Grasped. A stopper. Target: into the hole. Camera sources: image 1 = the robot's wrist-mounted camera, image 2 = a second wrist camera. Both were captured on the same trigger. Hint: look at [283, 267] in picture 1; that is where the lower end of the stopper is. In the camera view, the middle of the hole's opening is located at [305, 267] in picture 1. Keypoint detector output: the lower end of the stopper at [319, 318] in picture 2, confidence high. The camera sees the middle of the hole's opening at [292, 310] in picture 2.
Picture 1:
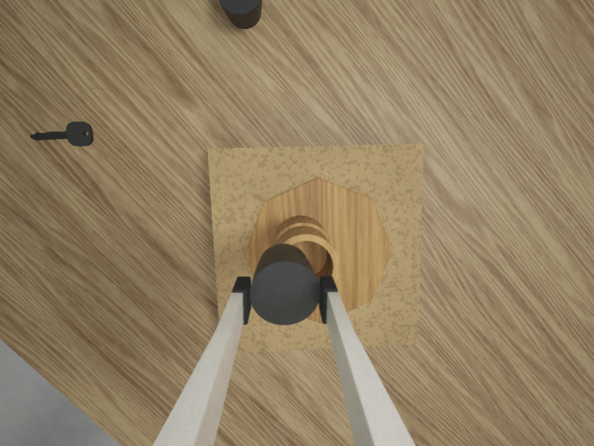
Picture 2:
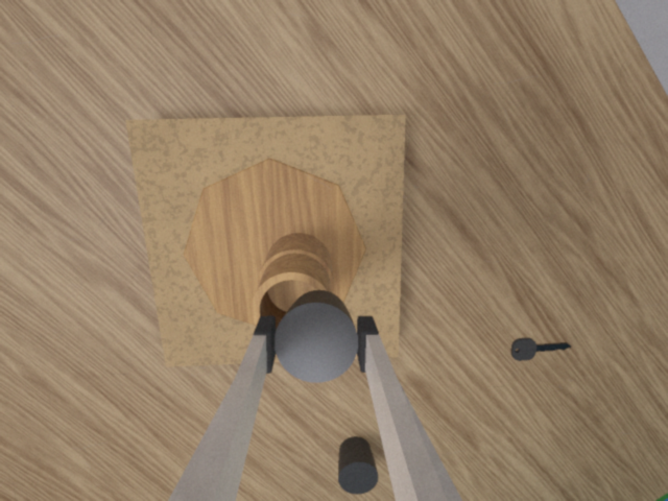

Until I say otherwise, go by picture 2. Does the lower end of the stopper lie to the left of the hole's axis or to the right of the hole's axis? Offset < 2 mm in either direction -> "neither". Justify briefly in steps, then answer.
Leading end at [319, 318], hole at [292, 310]
Gap along the axis ≈ 4.9 mm
Pushed straight in, it lands at [319, 314]
Its miss has a component of 26.9 px to the right
Scale that way ≈ 2.06 px/mm
Offset = 26.9 / 2.06 = 13.1 mm
Answer: Right

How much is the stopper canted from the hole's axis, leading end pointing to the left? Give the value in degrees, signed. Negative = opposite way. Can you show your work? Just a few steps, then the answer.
Leading end at [319, 318]
30 mm back along its center line: [316, 342]
If it were straight, that would be at [319, 352]
The difference has a component of 3.9 px to the left
At about 2.51 px/mm, that's 3.9 / 2.51 = 1.6 mm
Its rear end leans asin(1.6 / 30) = 3° that way, so its leading end points to the right
Answer: -3

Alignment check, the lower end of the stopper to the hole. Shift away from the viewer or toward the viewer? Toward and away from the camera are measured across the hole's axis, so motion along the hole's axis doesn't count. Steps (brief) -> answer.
Picture 2: leading end at [319, 318], hole at [292, 310]
Picture 1: leading end at [283, 267], hole at [305, 267]
Let g be the gap along the axis, d the offset away from picture 2's camera, and s the offset to the right in picture 2
s ≈ 13.0 mm
In picture 2 it looks 2.1 mm out along the axis: 0.43 g + 0.9 d - 0.07 s = 2.1
In picture 1 it looks -2.9 mm out along the axis: 0.29 g - 0.92 d - 0.26 s = -2.9
Solving: g = 4.9 mm, d = 1.0 mm
Answer: Toward

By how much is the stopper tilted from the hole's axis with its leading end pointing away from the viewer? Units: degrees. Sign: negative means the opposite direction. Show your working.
If it were straight, the stopper would be seen about 26° from end-on
It's seen about 18° from end-on
Its rear end leans 26 - 18 = 8° toward the viewer, so its leading end points away from the viewer
Answer: 8
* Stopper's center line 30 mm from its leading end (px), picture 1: [285, 293]
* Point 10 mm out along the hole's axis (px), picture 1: [306, 273]
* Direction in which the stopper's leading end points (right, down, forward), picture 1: [-0.08, -0.27, 0.96]
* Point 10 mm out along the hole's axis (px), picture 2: [291, 320]
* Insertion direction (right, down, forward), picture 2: [-0.04, -0.28, 0.96]
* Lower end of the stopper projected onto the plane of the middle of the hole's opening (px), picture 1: [283, 264]

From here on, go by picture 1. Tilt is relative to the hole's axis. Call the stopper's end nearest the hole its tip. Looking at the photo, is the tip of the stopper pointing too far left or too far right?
It's pointing too far left.

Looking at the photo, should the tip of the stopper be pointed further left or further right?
It should be pointed further right.
